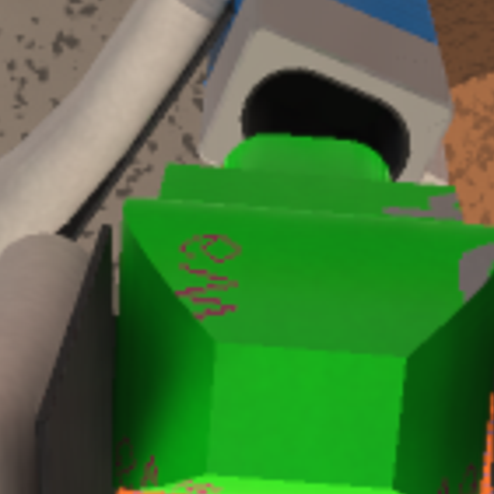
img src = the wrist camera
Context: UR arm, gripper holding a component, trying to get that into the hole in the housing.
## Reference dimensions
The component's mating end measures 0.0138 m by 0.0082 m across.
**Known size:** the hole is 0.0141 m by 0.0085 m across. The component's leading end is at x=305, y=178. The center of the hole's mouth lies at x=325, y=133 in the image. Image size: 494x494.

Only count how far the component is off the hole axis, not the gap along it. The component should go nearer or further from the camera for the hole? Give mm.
Further, 0.9 mm.
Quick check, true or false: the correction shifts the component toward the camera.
False
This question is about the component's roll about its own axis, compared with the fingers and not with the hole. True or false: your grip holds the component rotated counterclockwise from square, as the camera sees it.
False
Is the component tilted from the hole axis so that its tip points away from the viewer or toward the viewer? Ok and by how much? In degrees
Away, 5°
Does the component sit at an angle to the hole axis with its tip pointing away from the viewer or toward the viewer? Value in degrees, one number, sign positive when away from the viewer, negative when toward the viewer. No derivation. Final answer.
+5
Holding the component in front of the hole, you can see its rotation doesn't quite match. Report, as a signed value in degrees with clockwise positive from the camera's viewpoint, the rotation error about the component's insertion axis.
-19 degrees
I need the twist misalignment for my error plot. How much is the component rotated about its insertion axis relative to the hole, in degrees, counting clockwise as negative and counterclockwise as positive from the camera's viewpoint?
19°
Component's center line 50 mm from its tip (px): x=305, y=392
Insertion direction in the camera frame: [0.00, -0.43, 0.90]
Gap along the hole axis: 13.6 mm
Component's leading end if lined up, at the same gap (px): x=329, y=187
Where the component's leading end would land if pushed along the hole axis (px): x=303, y=125
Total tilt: 5°
